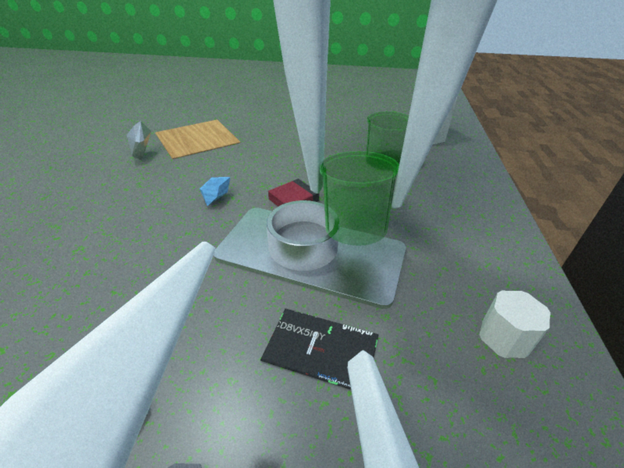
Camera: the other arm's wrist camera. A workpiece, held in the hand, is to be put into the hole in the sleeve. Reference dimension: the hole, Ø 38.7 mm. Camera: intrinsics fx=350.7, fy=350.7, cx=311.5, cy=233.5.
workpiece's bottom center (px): (356, 227)
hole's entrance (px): (303, 220)
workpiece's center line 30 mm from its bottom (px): (358, 180)
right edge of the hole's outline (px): (334, 222)
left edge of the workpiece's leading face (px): (325, 227)
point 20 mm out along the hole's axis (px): (303, 193)
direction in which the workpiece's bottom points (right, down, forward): [0.03, 0.83, 0.56]
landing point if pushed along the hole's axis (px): (355, 232)
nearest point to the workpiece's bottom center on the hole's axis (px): (303, 216)
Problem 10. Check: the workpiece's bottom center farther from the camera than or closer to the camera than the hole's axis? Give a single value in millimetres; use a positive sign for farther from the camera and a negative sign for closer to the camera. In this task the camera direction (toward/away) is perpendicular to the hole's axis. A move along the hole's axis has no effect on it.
-7.9
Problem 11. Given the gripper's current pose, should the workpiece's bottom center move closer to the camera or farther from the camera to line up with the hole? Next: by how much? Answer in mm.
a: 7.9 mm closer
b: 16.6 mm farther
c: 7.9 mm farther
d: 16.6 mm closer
c
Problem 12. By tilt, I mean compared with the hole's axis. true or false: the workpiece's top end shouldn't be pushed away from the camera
true
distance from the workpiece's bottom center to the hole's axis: 32.9 mm
